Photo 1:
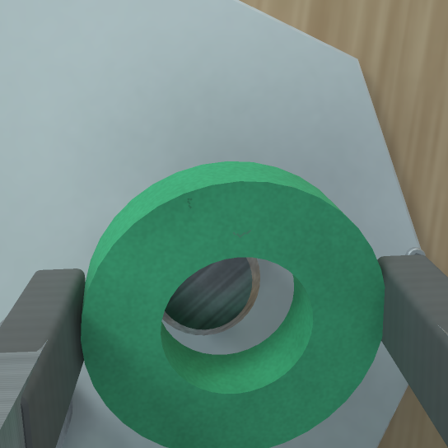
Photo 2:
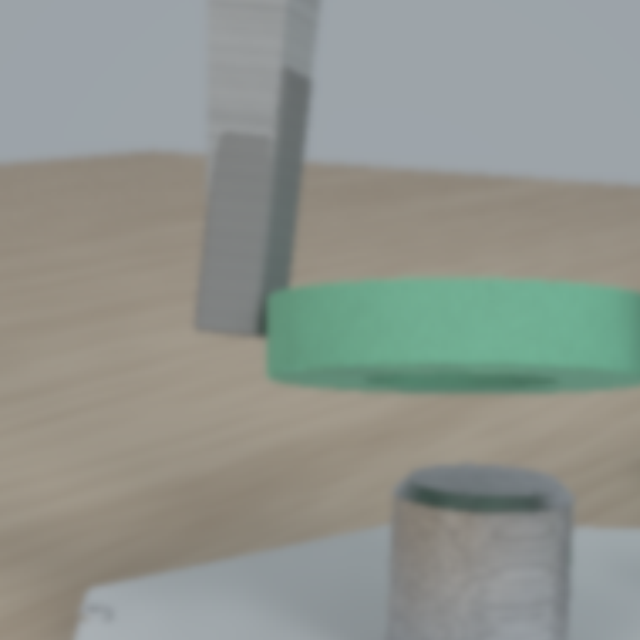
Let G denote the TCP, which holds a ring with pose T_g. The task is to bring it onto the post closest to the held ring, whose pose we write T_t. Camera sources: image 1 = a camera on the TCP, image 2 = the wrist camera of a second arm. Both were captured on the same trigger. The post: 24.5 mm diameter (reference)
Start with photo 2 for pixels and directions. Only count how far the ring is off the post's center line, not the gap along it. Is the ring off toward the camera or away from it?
toward

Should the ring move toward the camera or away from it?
away

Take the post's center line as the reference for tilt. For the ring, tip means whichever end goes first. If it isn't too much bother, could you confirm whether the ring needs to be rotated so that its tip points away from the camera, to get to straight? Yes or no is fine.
Yes

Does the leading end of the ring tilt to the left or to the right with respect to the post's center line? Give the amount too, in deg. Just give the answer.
2 deg right

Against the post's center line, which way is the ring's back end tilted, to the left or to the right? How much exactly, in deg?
2 deg left

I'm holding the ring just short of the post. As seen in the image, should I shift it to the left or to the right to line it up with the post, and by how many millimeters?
To the right, 3.7 mm

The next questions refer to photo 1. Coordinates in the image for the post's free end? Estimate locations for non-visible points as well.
(203, 281)

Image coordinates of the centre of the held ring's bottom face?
(226, 294)

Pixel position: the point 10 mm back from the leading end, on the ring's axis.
(237, 325)

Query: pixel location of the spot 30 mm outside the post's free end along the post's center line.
(214, 339)

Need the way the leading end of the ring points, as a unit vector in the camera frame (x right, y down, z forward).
[-0.12, -0.25, 0.96]

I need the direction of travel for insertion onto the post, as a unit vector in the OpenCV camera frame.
[-0.02, -0.03, 1.00]

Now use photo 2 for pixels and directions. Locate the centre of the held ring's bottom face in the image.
(461, 380)

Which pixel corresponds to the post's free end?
(484, 479)

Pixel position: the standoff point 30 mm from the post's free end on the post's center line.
(494, 256)

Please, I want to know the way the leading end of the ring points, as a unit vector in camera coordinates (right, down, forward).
[-0.01, 0.99, -0.11]

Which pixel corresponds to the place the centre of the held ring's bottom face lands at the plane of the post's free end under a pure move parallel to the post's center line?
(456, 479)

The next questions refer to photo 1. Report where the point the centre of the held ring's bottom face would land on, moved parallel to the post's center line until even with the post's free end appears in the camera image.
(219, 273)
